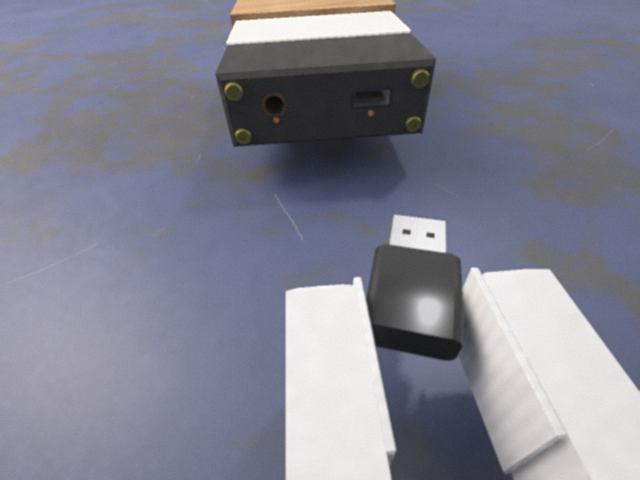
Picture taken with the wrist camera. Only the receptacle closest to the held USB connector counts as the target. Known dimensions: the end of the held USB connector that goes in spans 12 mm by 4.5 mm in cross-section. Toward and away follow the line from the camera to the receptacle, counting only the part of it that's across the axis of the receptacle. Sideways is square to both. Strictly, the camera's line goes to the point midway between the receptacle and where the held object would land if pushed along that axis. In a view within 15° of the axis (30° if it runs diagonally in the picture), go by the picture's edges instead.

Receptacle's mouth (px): [371, 98]
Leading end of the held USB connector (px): [418, 224]
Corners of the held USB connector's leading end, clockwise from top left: [393, 214], [446, 220], [441, 234], [391, 227]
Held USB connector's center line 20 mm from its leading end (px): [413, 289]
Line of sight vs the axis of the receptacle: 25°
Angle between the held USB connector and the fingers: 18°
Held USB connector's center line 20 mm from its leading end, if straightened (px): [446, 291]
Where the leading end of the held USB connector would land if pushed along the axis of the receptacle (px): [371, 113]
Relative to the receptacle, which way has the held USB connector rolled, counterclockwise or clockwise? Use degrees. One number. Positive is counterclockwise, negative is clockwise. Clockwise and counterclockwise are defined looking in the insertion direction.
0
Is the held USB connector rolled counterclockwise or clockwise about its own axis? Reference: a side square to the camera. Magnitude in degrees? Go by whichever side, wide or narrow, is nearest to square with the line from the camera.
Clockwise, 6°
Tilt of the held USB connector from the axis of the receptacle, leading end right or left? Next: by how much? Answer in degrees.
Right, 16°
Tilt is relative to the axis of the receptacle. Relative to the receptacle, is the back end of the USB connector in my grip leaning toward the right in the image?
No
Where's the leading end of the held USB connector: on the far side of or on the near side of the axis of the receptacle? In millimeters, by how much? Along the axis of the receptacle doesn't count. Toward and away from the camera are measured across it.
Far side, 5.1 mm
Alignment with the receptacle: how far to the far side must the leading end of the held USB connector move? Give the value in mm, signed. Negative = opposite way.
-5.1
